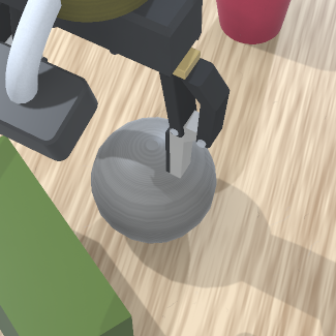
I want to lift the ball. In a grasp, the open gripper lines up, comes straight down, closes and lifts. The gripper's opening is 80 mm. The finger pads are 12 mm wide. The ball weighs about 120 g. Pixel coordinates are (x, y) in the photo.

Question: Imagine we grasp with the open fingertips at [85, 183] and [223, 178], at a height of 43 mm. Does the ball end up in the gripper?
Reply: Yes.
